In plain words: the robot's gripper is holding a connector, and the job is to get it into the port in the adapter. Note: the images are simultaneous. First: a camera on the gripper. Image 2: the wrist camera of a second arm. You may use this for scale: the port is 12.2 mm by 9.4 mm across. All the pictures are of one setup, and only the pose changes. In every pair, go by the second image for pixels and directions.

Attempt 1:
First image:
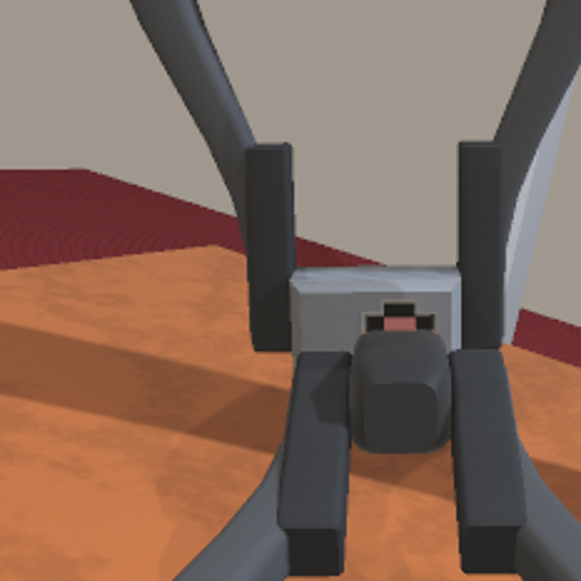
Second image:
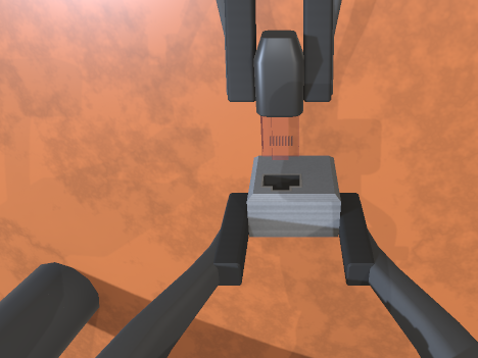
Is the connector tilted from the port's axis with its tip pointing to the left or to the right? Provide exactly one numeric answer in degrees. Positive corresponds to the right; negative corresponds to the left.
0
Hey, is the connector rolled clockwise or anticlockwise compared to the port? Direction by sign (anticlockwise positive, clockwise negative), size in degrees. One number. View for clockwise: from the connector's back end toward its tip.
0
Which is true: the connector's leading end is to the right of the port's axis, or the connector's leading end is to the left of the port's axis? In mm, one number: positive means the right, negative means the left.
0.0

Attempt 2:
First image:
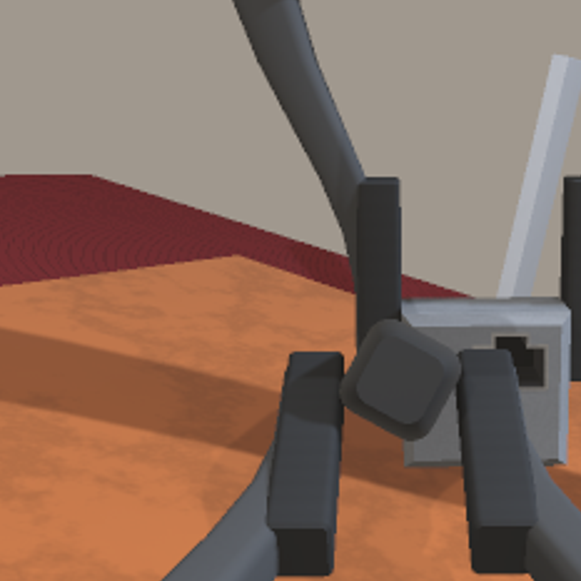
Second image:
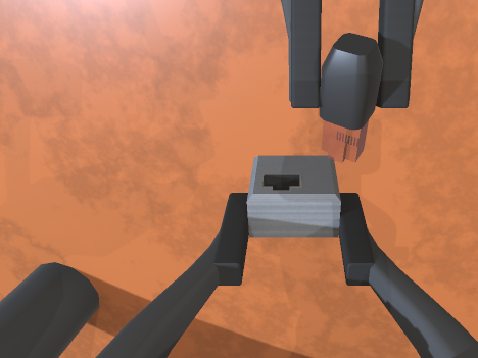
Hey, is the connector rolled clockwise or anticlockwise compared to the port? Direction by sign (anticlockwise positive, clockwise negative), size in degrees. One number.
-29
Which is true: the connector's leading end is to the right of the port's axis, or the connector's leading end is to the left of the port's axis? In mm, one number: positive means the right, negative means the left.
19.5

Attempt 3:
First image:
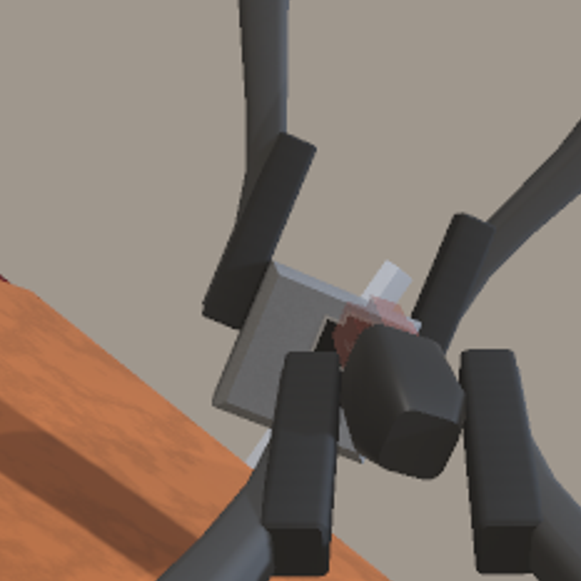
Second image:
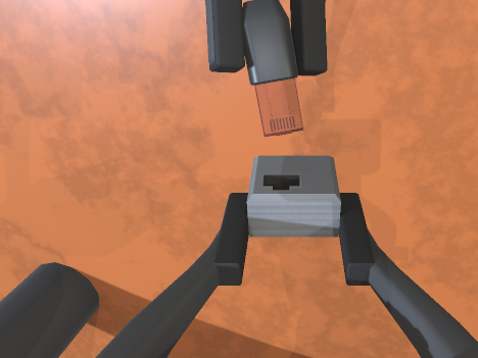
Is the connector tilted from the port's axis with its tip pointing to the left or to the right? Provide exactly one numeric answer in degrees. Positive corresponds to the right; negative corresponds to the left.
9
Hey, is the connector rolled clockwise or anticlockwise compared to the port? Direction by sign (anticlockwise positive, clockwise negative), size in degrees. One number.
3
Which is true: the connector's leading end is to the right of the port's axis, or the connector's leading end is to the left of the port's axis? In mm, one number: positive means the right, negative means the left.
1.0
